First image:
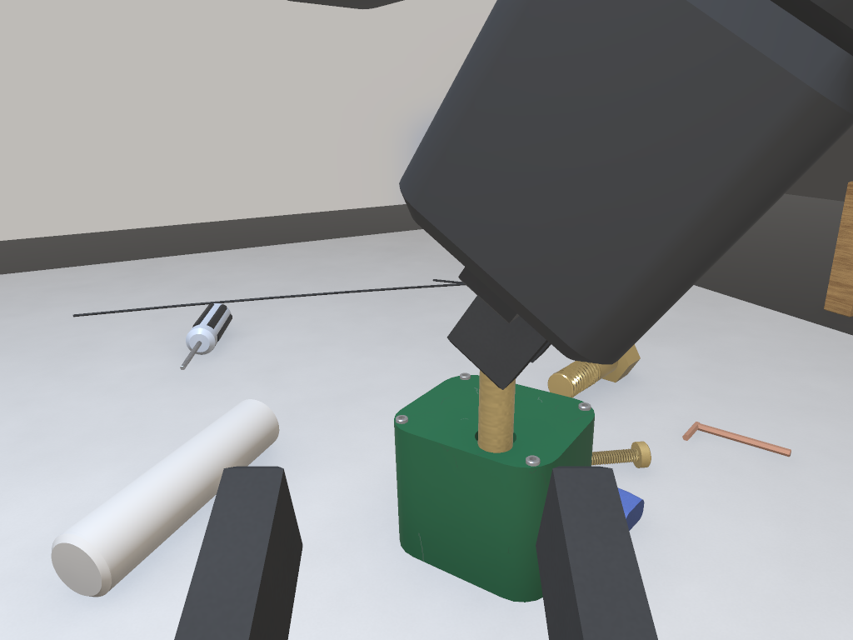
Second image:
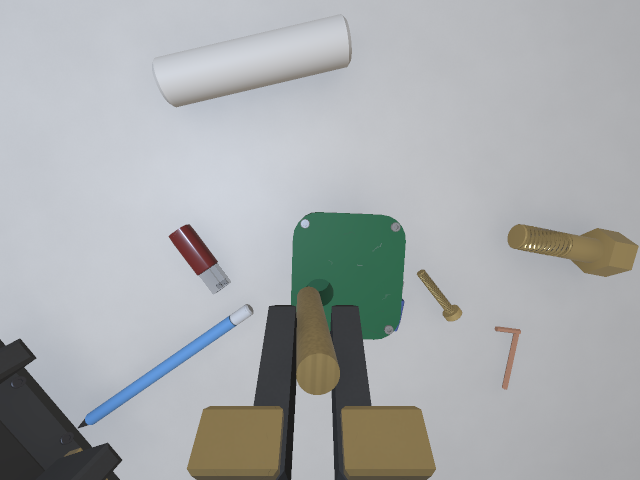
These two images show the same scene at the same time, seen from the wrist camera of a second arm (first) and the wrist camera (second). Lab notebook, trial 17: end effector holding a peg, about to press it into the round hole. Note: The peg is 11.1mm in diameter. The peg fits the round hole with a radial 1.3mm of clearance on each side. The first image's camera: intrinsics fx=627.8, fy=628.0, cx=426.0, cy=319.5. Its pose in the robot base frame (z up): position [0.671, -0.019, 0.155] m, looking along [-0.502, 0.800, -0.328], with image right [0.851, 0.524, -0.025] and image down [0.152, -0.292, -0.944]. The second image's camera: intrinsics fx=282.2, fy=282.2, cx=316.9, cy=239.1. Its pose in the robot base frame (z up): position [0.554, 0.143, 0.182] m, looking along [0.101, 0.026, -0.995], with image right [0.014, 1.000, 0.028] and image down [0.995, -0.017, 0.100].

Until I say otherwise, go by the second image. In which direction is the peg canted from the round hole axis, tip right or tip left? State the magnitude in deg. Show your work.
Tip at [308, 298]
50 mm back along its center line: [315, 349]
If it were straight, that would be at [308, 349]
The difference has a component of 7.1 px right
At about 3.35 px/mm, that's 7.1 / 3.35 = 2.1 mm
Its back end leans asin(2.1 / 50) = 2° that way, so its tip points left
=> Left, 2 degrees
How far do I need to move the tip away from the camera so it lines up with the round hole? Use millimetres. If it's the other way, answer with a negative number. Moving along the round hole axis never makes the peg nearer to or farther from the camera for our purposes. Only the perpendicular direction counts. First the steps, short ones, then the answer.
The second image: tip at [308, 298], round hole at [319, 292]
The first image: tip at [495, 444], round hole at [495, 436]
Let g be the gap along the axis, d the offset away from the second image's camera, and s the offset to the right in the second image
s ≈ -5.2 mm
In the second image it looks 1.8 mm out along the axis: 0.28 g + 0.96 d + 0.06 s = 1.8
In the first image it looks -2.5 mm out along the axis: 0.87 g - 0.2 d + 0.45 s = -2.5
Solving: g = 0.3 mm, d = 2.1 mm
=> -2.1
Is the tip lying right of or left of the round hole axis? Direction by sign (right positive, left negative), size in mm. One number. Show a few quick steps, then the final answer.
Tip at [308, 298], round hole at [319, 292]
Gap along the axis ≈ 0.4 mm
Pushed straight in, it lands at [308, 297]
Its miss has a component of 10.9 px left
Scale that way ≈ 2.1 px/mm
Offset = 10.9 / 2.1 = 5.2 mm
=> -5.2
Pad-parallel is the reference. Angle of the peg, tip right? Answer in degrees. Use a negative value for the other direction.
-4
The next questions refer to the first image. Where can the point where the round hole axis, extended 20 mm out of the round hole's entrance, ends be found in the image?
[496, 380]
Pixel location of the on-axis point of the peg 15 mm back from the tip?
[496, 401]
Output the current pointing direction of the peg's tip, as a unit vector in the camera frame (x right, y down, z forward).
[0.00, 0.96, 0.29]
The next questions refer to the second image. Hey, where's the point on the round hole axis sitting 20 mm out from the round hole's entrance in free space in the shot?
[320, 307]
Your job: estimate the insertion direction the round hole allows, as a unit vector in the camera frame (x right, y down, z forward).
[-0.03, -0.10, 0.99]
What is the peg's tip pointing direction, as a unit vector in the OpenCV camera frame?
[-0.07, -0.10, 0.99]
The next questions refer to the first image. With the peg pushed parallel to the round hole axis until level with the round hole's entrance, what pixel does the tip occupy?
[495, 445]
